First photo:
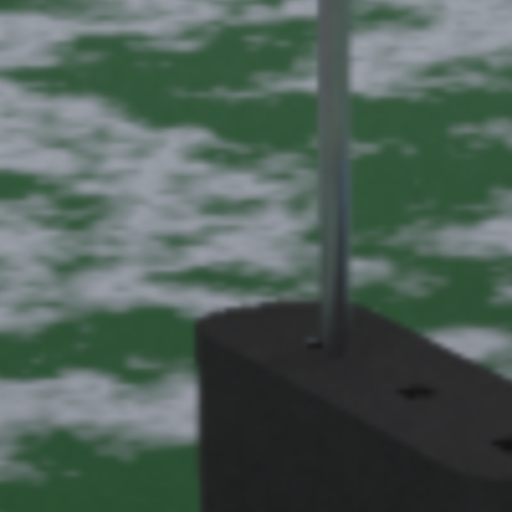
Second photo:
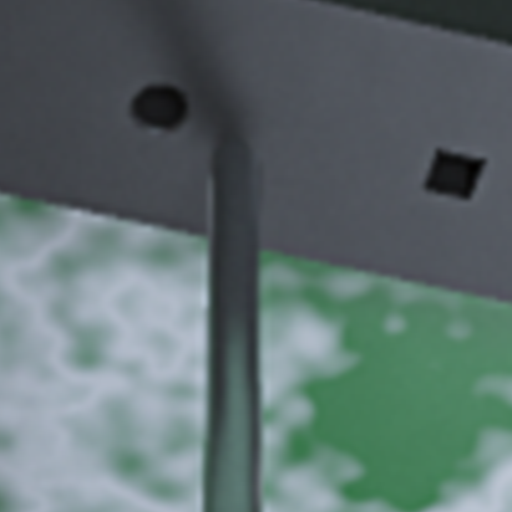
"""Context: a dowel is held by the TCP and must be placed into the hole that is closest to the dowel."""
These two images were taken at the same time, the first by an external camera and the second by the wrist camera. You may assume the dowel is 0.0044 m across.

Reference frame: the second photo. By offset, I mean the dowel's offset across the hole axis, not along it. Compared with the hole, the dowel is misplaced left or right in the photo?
Right
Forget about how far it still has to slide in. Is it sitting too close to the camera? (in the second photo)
No
